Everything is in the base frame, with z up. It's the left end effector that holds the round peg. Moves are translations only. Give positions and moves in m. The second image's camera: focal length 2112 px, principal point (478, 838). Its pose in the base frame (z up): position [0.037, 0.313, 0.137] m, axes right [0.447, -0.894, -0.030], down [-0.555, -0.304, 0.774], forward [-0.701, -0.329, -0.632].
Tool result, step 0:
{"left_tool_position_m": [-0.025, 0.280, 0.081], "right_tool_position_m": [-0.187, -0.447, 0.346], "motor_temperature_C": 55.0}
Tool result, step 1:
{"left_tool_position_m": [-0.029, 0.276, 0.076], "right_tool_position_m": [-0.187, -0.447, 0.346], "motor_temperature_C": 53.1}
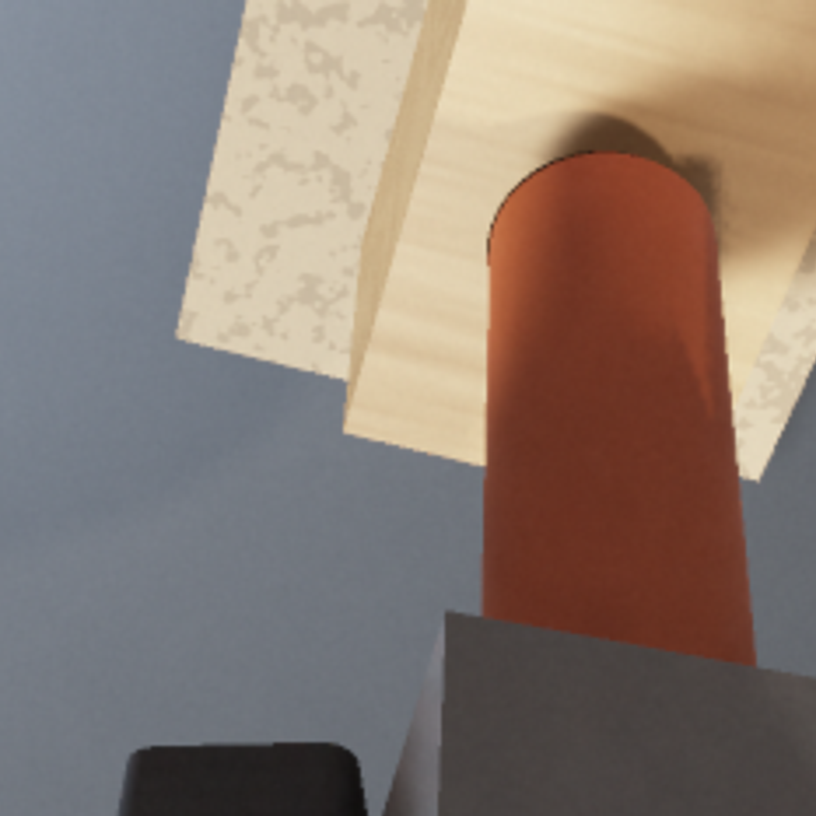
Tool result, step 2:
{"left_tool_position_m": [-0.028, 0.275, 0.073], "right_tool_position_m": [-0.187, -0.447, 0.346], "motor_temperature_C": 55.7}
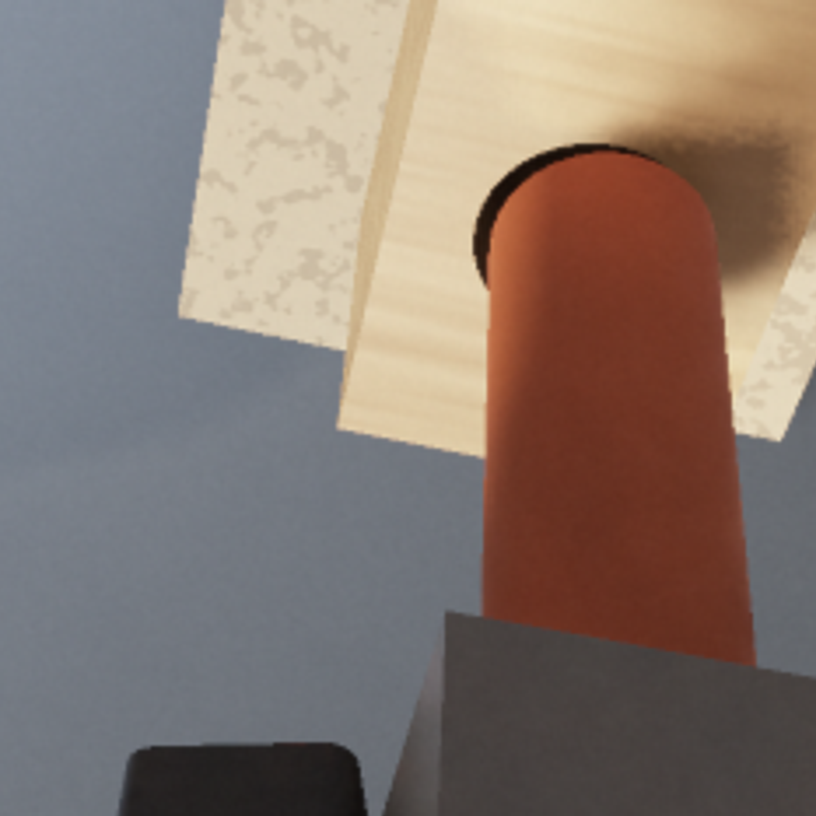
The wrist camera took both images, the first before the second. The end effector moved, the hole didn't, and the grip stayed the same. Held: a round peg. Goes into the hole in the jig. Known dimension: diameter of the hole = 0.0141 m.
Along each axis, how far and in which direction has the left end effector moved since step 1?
[0.001, -0.001, -0.003]

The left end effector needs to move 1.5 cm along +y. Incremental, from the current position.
[0.000, 0.015, 0.000]

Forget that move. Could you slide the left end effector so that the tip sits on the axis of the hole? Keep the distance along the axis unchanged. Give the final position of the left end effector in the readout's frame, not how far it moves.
[-0.029, 0.276, 0.073]
